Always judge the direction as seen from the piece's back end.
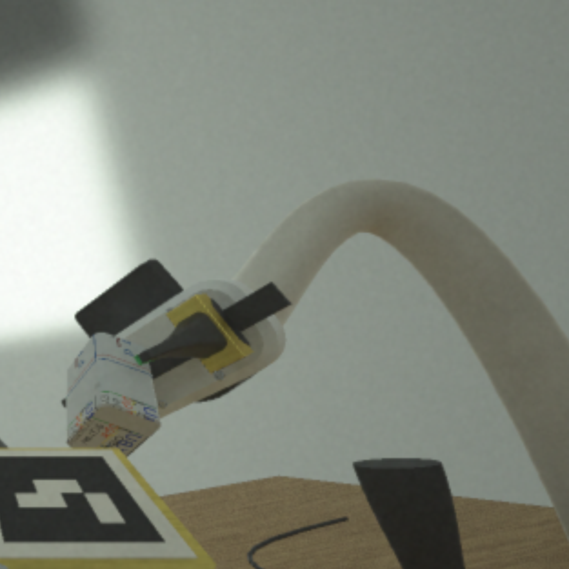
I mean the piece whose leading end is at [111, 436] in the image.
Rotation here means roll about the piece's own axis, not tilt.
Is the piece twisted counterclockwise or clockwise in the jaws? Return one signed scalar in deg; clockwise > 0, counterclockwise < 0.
18.7

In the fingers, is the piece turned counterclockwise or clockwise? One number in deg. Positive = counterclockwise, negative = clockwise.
-18.7
